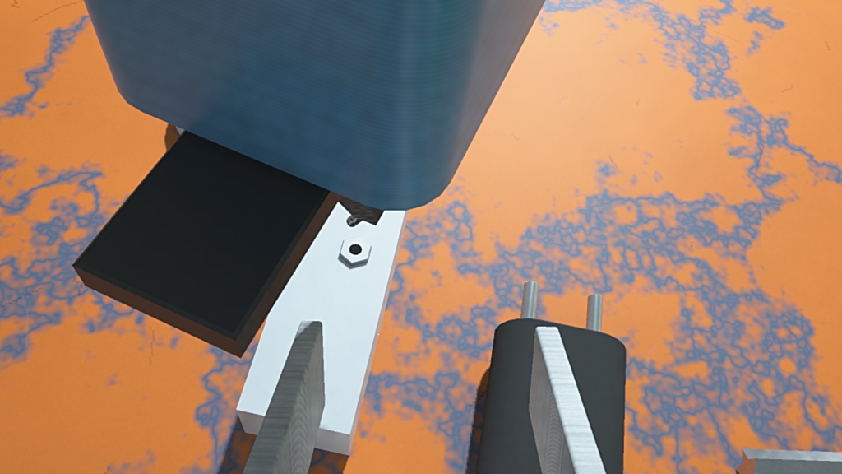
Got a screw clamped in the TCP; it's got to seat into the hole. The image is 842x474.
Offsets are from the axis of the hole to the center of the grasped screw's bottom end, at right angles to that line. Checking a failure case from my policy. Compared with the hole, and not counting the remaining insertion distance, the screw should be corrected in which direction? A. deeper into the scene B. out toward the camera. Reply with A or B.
A
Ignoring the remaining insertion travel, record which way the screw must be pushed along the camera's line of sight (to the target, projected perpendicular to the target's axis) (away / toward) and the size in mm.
Away, 3.5 mm
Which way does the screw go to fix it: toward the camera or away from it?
Away from the camera, 3.5 mm.
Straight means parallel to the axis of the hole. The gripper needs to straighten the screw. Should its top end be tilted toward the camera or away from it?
away
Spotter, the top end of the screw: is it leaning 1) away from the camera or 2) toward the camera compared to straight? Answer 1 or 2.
2
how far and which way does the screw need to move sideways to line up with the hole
1.3 mm right
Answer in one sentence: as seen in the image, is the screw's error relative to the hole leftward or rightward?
Its error is leftward.
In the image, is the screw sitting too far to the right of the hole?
No
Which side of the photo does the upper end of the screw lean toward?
The right.
